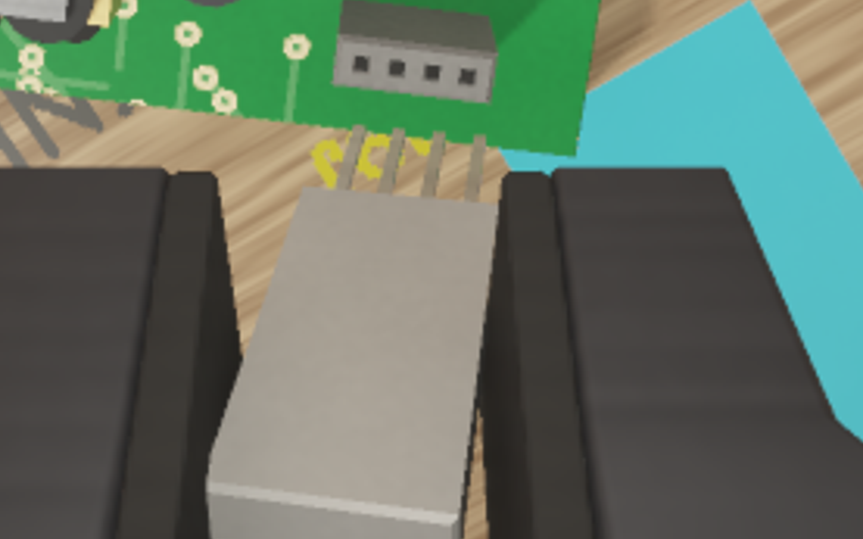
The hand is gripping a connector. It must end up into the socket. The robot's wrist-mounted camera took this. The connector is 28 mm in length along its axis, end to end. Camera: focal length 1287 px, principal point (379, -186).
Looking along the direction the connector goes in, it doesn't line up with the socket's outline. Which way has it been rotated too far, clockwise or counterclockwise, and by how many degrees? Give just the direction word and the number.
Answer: counterclockwise 7

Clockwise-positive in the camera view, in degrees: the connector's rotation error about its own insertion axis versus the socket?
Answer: -7°

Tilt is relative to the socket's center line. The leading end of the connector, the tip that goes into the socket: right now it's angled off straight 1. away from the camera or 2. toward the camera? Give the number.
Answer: 2

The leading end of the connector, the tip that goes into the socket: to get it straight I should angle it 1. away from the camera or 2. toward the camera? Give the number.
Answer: 1

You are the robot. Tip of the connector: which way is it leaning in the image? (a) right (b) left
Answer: a
